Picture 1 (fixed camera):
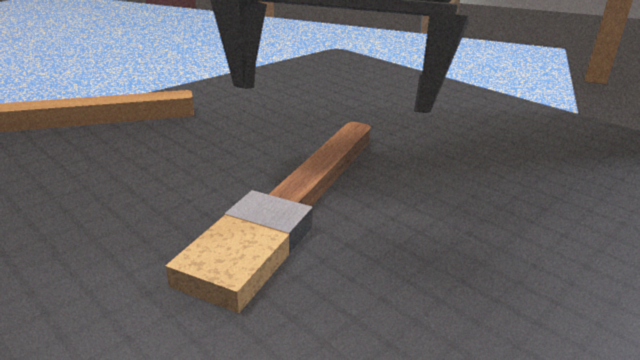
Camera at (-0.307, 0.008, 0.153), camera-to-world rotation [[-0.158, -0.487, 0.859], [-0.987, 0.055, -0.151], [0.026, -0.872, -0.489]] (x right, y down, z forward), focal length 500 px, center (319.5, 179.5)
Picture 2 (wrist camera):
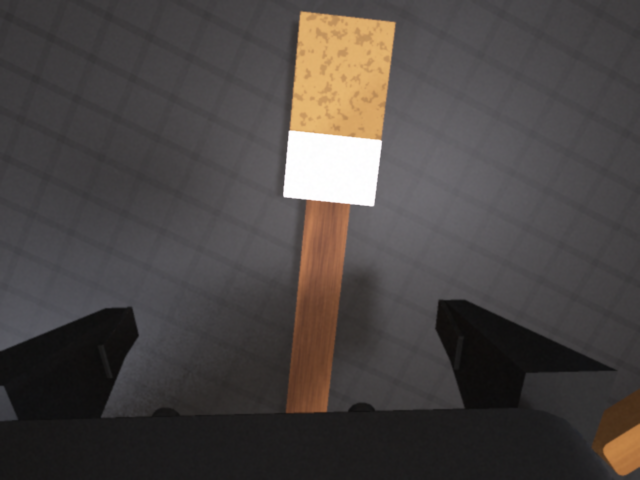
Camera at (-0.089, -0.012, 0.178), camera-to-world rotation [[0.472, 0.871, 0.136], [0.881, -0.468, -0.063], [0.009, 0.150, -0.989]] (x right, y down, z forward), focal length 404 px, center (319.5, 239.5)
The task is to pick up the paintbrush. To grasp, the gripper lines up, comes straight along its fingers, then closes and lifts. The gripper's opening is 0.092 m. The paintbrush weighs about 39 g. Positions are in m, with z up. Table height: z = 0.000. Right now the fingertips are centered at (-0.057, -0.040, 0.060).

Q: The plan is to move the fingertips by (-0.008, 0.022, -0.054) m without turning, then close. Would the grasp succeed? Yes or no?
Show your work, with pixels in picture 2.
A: Open fingertips: (224, 239) and (437, 234)
Their height above the table: 0.006 m
Way in: clear.
The fingers overlap it by 0.008 m from their tips.
Width at the pads: 0.018 m
Once gripped, the pads press on it head-on.
Weight: about 39 g
Center of mass: (326, 220)
The pads can hold that.
Answer: Yes
